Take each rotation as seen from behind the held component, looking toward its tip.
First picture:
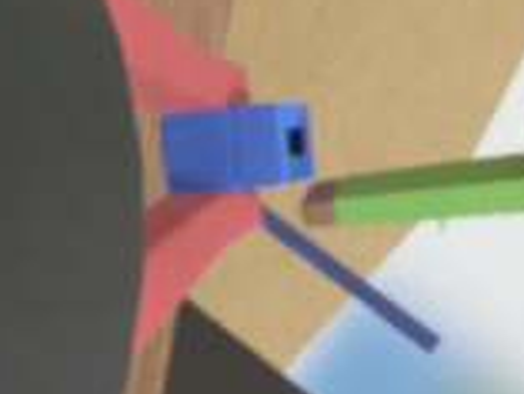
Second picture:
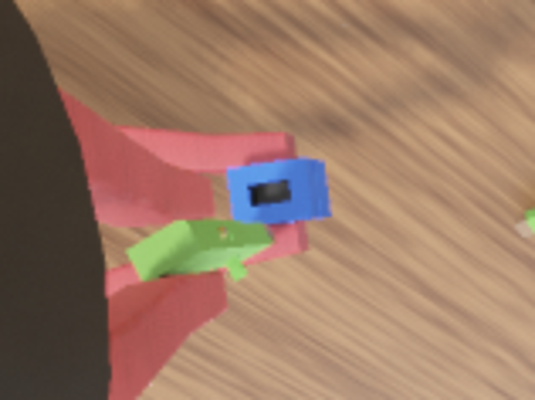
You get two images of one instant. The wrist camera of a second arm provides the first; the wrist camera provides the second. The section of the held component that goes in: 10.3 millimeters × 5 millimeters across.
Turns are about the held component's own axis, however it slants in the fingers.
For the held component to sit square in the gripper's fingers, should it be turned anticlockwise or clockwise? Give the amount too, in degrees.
21.9° clockwise
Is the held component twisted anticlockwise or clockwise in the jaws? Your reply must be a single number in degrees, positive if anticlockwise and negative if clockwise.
+21.9
